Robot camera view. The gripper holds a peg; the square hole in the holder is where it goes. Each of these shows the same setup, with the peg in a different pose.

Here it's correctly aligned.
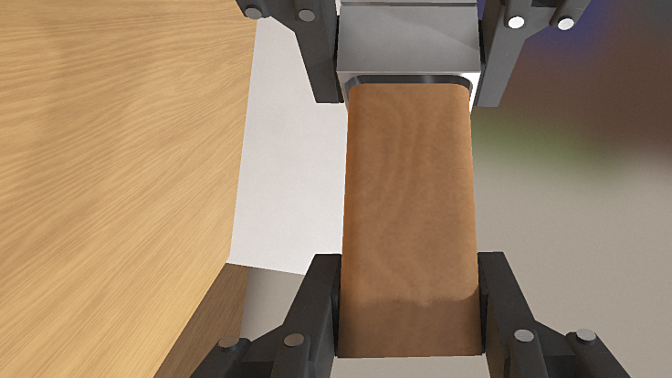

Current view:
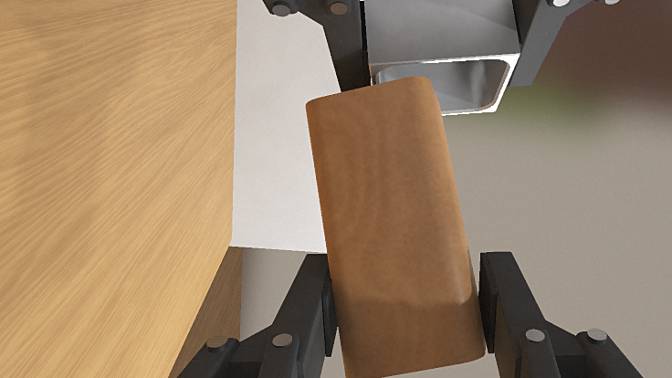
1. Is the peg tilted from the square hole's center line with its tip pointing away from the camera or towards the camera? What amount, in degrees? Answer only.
5 degrees towards
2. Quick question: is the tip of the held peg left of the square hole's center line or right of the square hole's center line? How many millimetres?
22.4 mm left
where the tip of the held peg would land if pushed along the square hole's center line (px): [376, 96]
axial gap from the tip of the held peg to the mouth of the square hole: 3.4 mm

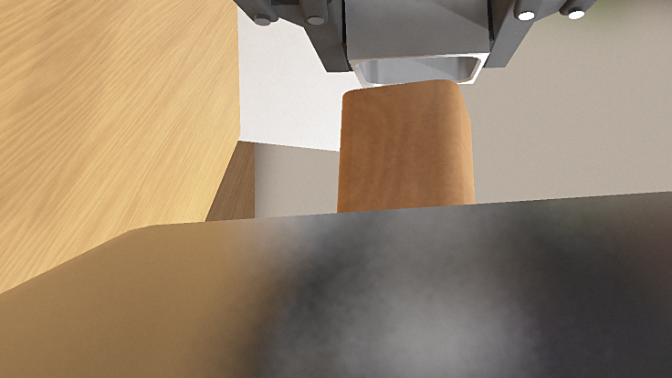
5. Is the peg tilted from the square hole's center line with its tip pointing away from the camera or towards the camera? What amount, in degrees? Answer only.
17 degrees away
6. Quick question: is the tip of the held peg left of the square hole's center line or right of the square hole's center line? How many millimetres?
3.8 mm left
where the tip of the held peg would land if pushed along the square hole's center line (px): [408, 71]
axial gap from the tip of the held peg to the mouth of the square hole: 14.7 mm

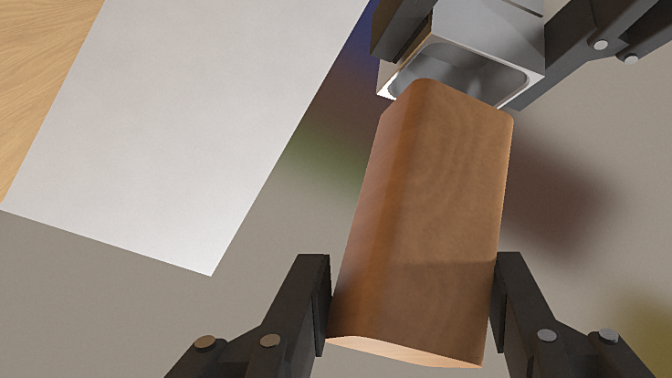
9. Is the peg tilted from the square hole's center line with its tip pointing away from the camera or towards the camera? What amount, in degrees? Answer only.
3 degrees away
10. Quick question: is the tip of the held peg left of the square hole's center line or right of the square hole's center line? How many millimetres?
3.7 mm left
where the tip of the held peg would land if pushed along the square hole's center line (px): [446, 90]
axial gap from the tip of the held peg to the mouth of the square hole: 13.1 mm

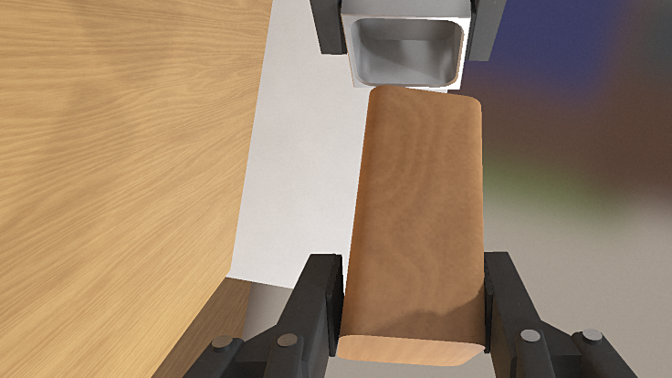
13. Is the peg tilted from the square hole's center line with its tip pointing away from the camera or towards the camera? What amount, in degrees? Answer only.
5 degrees away
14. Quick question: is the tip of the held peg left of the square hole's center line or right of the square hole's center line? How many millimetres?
5.5 mm right
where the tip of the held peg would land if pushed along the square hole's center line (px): [420, 62]
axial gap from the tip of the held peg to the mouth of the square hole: 28.4 mm

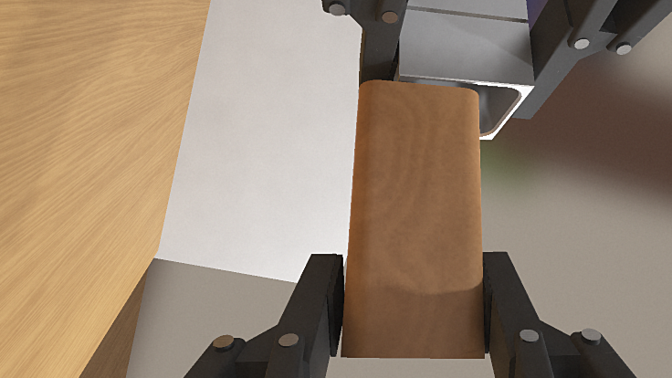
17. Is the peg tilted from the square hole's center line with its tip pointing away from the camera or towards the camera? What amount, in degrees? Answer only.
1 degree towards
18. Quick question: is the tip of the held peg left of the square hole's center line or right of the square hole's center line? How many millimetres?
13.9 mm left
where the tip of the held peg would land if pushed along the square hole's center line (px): [414, 106]
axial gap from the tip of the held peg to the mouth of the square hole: 1.7 mm

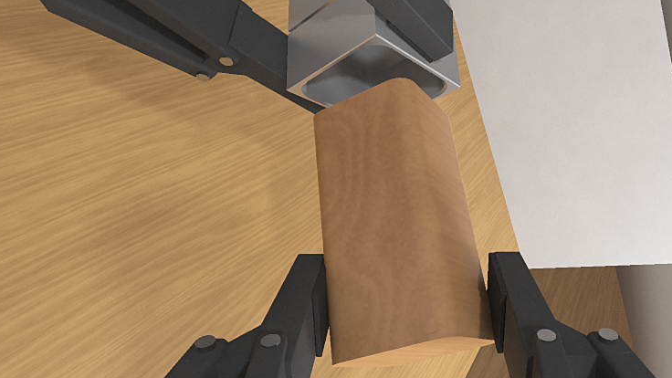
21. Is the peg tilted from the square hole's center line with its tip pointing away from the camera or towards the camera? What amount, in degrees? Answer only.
3 degrees away
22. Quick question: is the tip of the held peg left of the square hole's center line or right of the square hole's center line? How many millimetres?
2.5 mm right
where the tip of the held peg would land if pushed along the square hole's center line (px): [382, 91]
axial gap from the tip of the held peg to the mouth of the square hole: 12.4 mm

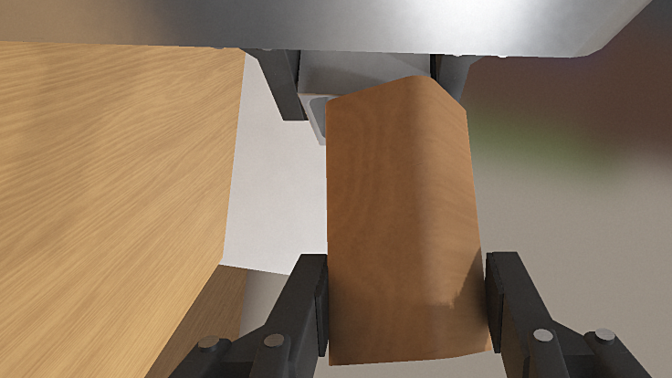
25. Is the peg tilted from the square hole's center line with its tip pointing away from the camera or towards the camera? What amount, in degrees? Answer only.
2 degrees towards
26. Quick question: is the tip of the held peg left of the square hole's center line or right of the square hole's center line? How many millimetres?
10.8 mm right
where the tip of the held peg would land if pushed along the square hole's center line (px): [398, 101]
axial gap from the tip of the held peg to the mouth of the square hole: 3.2 mm
